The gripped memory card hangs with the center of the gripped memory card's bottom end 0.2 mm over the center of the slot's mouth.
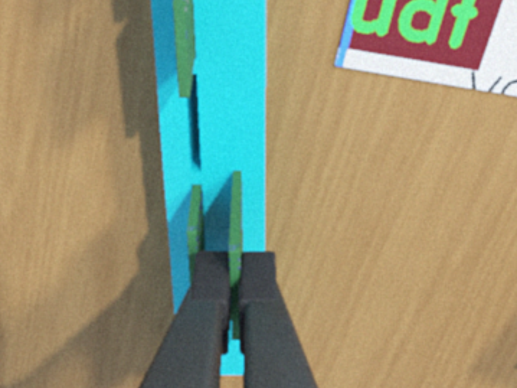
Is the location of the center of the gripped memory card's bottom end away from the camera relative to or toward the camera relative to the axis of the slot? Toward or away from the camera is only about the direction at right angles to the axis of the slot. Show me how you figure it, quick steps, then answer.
Leading end at (238, 213), slot at (193, 124)
Gap along the axis ≈ 0.2 mm
Pushed straight in, it lands at (238, 212)
Its miss has a component of 84.1 px away from the camera
Scale that way ≈ 3.74 px/mm
Offset = 84.1 / 3.74 = 22.5 mm
Answer: away
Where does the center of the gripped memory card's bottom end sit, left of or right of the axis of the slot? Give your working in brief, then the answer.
Leading end at (238, 213), slot at (193, 124)
Gap along the axis ≈ 0.2 mm
Pushed straight in, it lands at (238, 212)
Its miss has a component of 51.6 px right
Scale that way ≈ 4.34 px/mm
Offset = 51.6 / 4.34 = 11.9 mm
Answer: right
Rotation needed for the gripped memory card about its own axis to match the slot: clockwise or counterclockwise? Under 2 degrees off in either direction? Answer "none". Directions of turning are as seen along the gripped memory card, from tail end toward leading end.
none
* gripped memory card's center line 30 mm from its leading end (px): (235, 292)
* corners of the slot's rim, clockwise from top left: (184, 73), (197, 73), (201, 172), (190, 172)
